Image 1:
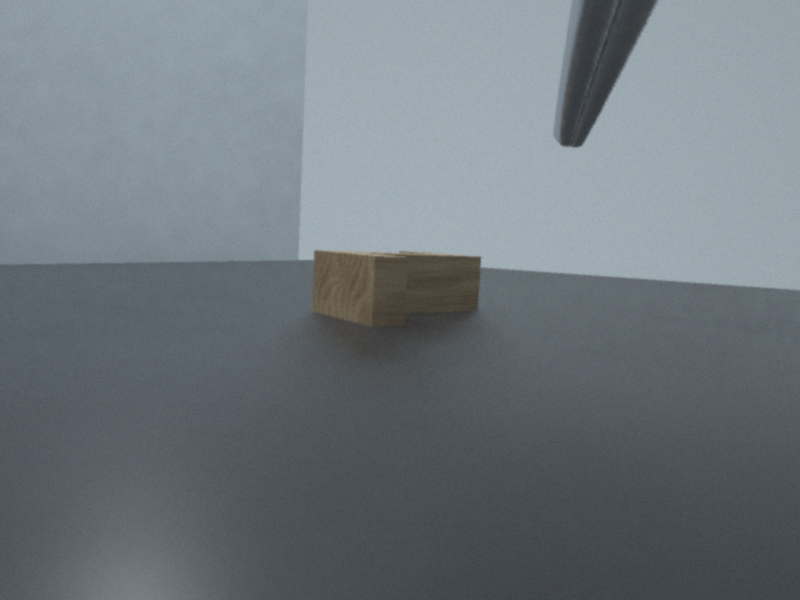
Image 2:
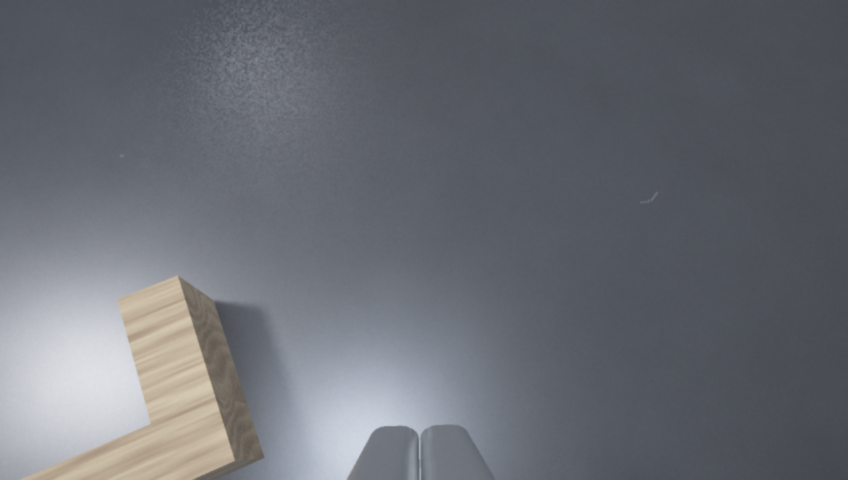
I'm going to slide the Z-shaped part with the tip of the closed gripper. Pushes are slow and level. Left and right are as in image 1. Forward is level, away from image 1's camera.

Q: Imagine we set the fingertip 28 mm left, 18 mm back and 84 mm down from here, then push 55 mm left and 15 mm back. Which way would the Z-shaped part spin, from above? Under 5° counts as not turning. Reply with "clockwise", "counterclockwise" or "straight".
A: counterclockwise
